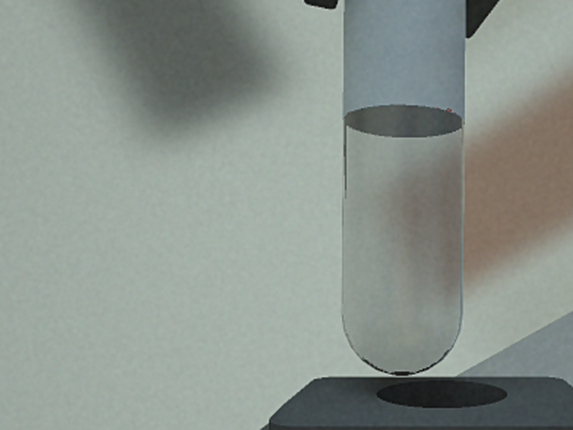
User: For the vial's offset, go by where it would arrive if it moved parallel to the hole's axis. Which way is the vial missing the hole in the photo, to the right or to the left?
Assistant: It's missing it to the left.

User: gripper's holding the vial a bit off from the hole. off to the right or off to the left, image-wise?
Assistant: to the left

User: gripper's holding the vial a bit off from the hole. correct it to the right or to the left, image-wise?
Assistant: to the right

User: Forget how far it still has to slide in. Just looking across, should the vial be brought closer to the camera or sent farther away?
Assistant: closer

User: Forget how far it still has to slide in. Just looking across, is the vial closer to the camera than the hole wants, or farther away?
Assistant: farther away
